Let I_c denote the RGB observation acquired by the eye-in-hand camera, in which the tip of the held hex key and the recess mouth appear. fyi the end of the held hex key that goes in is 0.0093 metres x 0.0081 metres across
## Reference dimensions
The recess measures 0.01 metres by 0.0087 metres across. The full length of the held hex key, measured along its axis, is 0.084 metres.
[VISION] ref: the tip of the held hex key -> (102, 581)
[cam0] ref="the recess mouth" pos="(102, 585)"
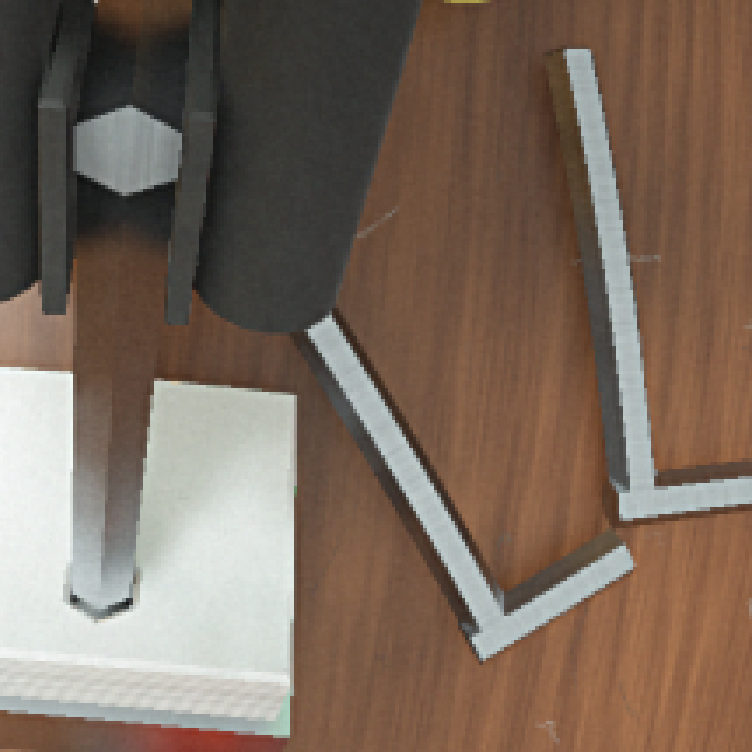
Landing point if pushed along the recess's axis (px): (101, 586)
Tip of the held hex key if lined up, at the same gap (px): (102, 579)
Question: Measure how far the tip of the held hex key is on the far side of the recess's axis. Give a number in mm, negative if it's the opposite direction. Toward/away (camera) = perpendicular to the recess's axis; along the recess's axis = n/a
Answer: 0
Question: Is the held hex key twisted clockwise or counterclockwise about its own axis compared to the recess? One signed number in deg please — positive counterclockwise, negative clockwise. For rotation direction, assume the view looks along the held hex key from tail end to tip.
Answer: 0
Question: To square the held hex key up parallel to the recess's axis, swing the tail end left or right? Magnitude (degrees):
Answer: 0 degrees
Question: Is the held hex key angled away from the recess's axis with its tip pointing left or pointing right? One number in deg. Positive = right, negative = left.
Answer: 0
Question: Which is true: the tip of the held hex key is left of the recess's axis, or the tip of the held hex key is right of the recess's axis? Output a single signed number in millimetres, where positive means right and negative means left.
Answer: 0
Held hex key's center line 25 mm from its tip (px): (108, 480)
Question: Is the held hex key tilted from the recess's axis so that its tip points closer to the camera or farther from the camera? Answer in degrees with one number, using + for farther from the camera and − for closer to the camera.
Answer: 0
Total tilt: 0 degrees
